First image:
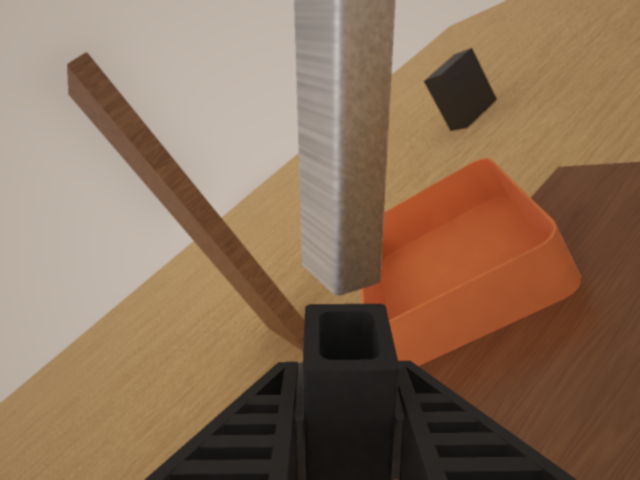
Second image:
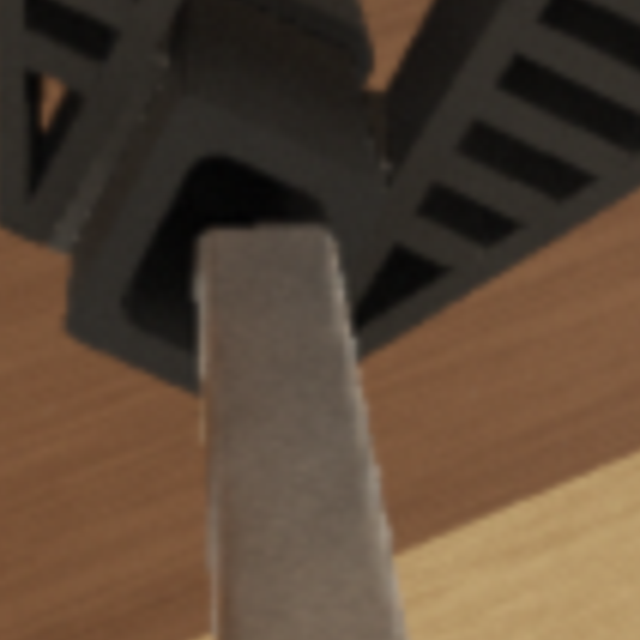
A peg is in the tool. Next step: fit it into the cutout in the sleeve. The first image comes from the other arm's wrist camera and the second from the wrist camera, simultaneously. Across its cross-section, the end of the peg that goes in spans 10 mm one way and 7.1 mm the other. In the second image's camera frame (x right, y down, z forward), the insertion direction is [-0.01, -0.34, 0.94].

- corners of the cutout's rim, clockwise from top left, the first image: [318, 311], [373, 311], [381, 359], [318, 360]
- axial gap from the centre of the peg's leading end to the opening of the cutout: 11 mm
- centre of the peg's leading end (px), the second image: [267, 317]
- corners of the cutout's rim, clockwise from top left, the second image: [201, 141], [339, 207], [245, 379], [110, 316]
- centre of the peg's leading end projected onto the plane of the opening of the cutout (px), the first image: [339, 341]
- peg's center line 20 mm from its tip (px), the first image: [341, 121]
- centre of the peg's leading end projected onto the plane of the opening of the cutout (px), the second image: [259, 246]
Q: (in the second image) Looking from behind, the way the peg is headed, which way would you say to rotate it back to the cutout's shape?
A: Clockwise.
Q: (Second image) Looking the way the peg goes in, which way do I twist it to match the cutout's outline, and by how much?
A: Clockwise, 29°
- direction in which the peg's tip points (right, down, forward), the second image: [-0.01, -0.34, 0.94]
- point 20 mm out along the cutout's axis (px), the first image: [350, 207]
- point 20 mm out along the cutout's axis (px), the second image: [234, 397]
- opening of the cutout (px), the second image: [224, 262]
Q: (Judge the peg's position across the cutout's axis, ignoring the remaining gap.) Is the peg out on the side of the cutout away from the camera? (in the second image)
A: No
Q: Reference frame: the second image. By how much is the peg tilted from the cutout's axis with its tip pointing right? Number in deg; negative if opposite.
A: 0
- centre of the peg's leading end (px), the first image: [339, 273]
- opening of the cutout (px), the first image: [347, 333]
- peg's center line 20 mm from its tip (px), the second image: [284, 470]
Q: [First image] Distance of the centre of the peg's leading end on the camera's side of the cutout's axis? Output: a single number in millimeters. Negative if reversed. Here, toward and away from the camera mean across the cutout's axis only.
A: +2
